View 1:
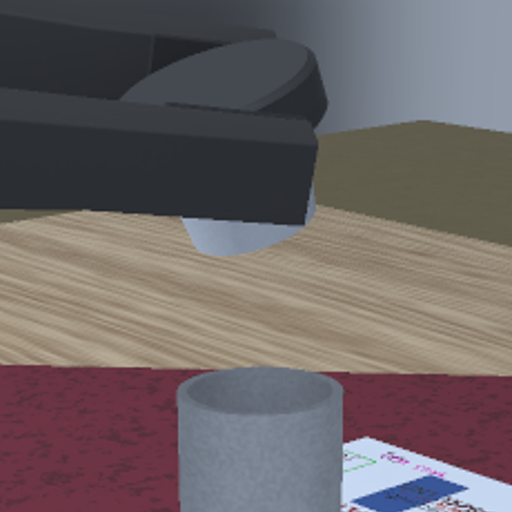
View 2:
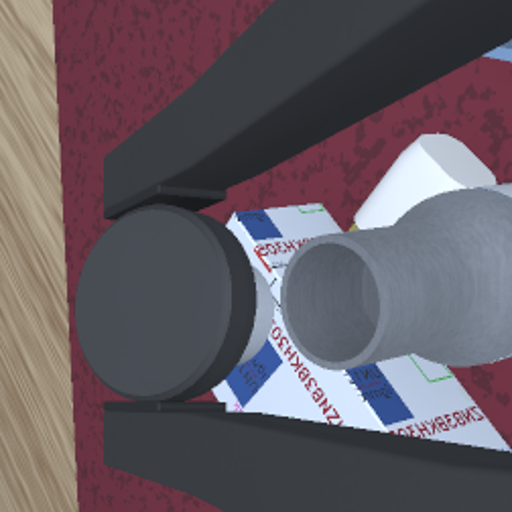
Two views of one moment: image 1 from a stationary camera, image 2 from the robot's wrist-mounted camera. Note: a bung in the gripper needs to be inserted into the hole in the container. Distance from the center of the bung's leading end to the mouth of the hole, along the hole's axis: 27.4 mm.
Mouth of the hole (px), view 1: (260, 389)
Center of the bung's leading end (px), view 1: (254, 224)
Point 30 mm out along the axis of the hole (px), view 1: (259, 204)
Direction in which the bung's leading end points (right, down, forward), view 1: [0.29, 0.80, 0.52]
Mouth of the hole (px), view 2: (330, 303)
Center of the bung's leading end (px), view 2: (225, 313)
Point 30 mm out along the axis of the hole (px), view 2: (211, 325)
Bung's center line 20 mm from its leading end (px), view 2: (157, 305)
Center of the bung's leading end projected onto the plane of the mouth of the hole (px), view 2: (332, 294)
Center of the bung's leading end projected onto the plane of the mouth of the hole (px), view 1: (255, 393)
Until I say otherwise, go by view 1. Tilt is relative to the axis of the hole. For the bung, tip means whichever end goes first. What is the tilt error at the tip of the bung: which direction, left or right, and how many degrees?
Right, 16°
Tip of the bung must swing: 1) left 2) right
1
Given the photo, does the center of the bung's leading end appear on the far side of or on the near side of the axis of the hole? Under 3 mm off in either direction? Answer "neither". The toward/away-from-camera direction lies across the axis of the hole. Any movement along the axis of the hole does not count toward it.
neither
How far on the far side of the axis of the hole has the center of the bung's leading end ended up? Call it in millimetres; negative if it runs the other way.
-1.7
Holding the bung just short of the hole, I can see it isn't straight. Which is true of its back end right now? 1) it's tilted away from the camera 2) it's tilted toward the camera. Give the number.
2
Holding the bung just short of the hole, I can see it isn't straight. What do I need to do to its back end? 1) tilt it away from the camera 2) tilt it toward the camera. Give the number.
1
